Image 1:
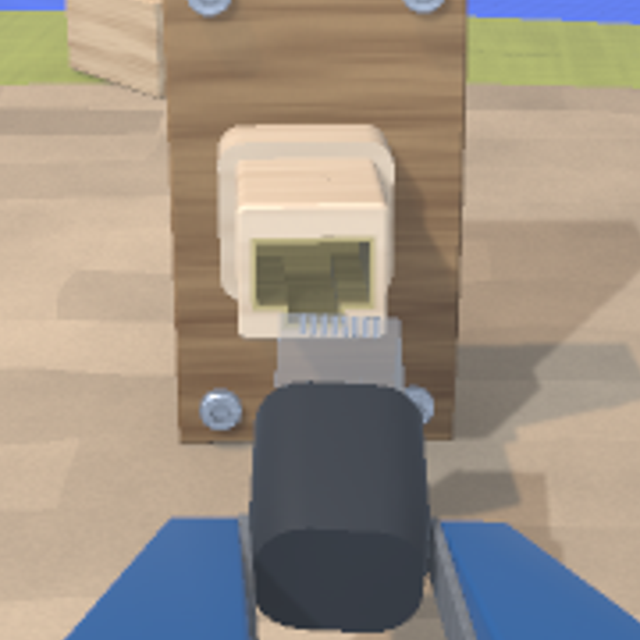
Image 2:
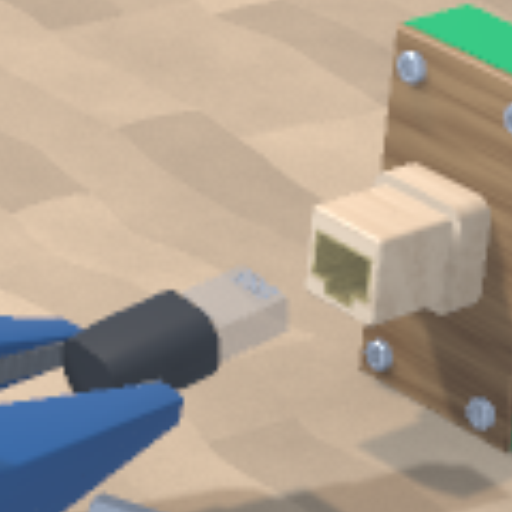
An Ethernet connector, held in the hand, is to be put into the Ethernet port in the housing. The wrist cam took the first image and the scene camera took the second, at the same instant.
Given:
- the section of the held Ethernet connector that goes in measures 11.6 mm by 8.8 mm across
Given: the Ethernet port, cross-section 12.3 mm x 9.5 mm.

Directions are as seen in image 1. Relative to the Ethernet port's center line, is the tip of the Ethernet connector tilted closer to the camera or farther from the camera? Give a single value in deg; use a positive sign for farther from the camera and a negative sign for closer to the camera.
-8
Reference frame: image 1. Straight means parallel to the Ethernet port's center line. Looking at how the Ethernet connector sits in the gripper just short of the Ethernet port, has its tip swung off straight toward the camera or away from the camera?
Its tip has swung 8° toward the camera.
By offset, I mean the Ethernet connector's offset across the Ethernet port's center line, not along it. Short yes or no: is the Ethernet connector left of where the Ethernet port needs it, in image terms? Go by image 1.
No
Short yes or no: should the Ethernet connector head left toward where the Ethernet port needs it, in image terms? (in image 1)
Yes
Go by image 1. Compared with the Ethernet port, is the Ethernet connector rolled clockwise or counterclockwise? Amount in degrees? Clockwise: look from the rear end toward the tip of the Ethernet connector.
3 degrees clockwise
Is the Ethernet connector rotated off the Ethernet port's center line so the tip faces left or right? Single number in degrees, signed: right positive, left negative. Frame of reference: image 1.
4
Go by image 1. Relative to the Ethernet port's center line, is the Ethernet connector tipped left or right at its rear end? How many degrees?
4 degrees left
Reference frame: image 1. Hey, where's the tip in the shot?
(337, 342)
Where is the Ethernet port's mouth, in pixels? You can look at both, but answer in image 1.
(313, 274)
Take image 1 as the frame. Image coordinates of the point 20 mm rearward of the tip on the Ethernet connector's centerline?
(338, 467)
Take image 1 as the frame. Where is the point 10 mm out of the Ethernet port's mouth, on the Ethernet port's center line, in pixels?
(318, 310)
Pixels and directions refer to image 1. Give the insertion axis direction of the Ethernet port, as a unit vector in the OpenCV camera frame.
[0.07, -0.46, 0.89]
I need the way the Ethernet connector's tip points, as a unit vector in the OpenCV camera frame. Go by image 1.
[0.11, -0.59, 0.80]
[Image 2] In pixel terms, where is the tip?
(266, 297)
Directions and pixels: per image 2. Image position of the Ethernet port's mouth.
(341, 266)
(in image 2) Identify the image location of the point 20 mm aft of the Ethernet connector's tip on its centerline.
(166, 342)
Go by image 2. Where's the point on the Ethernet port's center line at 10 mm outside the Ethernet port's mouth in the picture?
(296, 281)
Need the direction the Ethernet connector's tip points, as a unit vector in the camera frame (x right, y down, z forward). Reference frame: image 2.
[0.79, -0.36, 0.49]
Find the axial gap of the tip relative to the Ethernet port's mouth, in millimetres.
17.8
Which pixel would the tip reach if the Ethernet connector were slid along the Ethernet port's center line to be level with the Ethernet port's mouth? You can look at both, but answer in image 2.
(347, 270)
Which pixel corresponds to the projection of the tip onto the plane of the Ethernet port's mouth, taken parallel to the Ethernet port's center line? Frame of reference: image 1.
(326, 274)
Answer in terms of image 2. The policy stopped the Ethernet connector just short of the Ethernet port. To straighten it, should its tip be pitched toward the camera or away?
Its tip should be pitched away from the camera.
